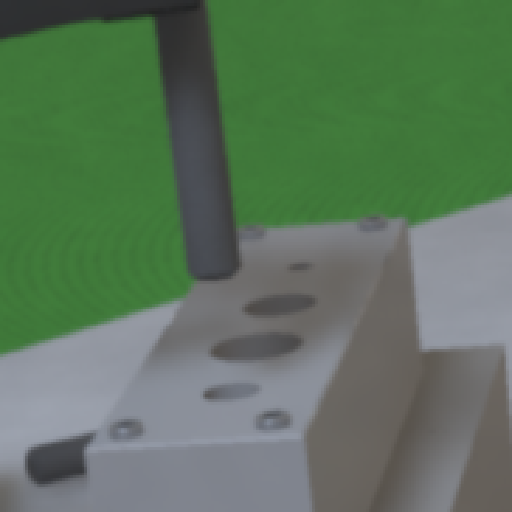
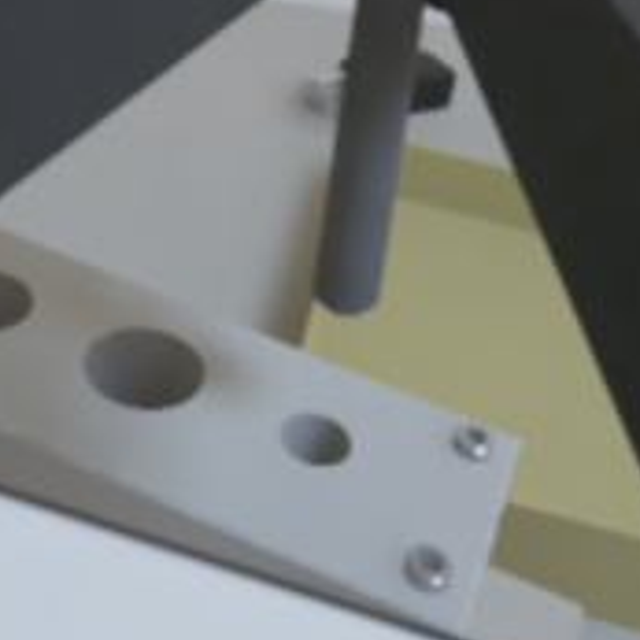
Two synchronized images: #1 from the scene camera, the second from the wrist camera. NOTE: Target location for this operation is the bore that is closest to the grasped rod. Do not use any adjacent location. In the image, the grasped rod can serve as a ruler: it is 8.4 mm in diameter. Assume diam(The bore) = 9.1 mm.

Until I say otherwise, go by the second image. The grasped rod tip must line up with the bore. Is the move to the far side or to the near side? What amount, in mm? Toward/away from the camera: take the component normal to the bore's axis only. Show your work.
The second image: bottom at (344, 302), bore at (315, 439)
The first image: bottom at (215, 277), bore at (231, 392)
Let g be the gap along the axis, d the offset away from the second image's camera, and s the offset to the right in the second image
s ≈ -0.7 mm
In the second image it looks 14.6 mm out along the axis: 0.8 g + 0.6 d = 14.6
In the first image it looks 0.0 mm across the axis (right is positive): 1.0 d - 0.04 s = 0.0
Solving: g = 18.3 mm, d = 0.0 mm
Answer: 0.0 mm
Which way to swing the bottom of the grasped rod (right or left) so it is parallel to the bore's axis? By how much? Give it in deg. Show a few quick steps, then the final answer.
Bottom at (344, 302)
30 mm back along its center line: (380, 67)
If it were straight, that would be at (402, 72)
The difference has a component of 22.4 px left
At about 8.39 px/mm, that's 22.4 / 8.39 = 2.7 mm
Its rear end leans asin(2.7 / 30) = 5° that way, so its bottom points right
Answer: 5 degrees left
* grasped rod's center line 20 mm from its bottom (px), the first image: (198, 148)
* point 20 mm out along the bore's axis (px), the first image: (214, 267)
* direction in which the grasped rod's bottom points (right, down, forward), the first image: [0.13, 0.95, 0.30]
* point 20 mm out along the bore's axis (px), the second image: (353, 290)
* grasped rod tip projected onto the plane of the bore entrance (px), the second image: (310, 438)
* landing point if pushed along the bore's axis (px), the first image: (230, 390)
